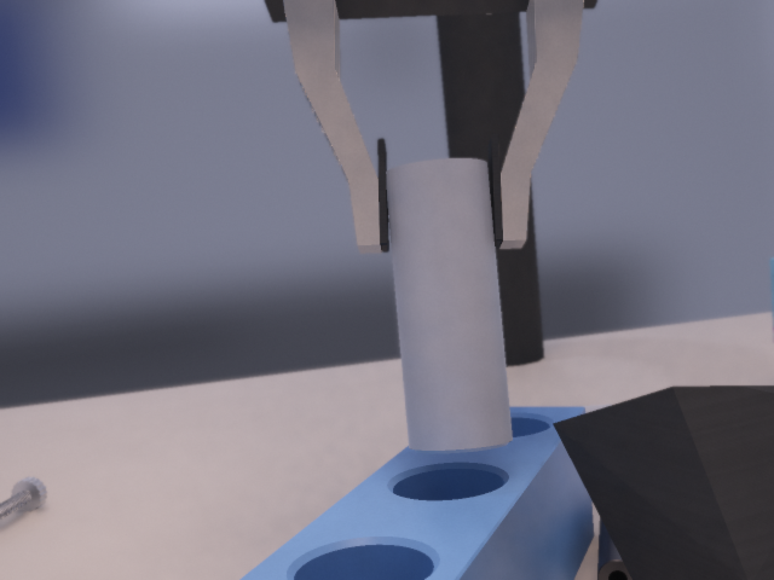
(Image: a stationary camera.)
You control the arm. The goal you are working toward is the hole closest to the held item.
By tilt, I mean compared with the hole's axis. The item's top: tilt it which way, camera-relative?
Toward the camera.

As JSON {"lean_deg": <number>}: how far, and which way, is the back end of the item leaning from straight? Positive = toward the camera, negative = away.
{"lean_deg": -9}

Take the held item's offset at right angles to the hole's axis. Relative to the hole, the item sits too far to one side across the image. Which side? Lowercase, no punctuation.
right

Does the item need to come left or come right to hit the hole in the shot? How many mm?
Left, 4 mm

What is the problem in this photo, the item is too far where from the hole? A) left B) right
B
